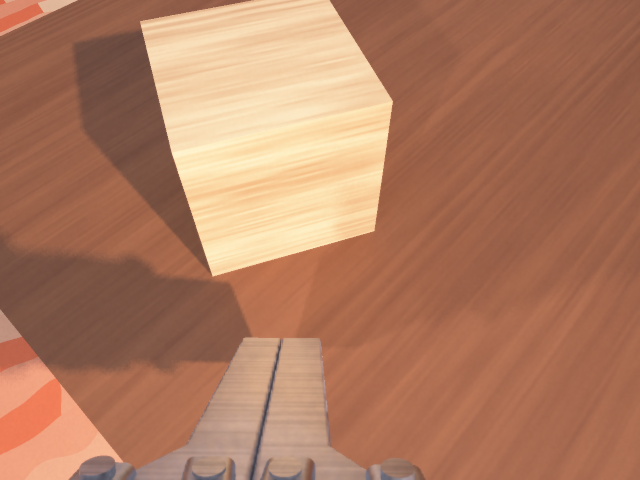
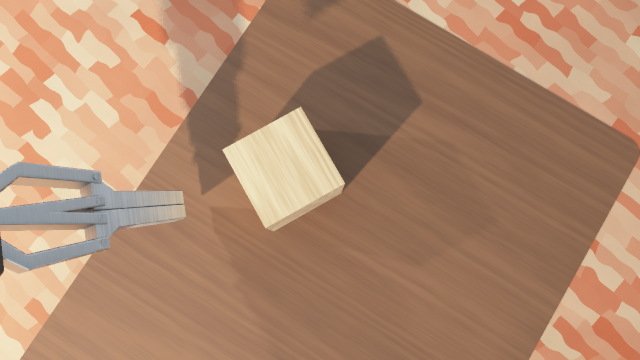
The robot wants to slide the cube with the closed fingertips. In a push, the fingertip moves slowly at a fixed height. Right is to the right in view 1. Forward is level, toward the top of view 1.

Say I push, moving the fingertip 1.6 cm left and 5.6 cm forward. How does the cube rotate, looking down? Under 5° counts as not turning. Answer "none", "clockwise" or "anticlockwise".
clockwise
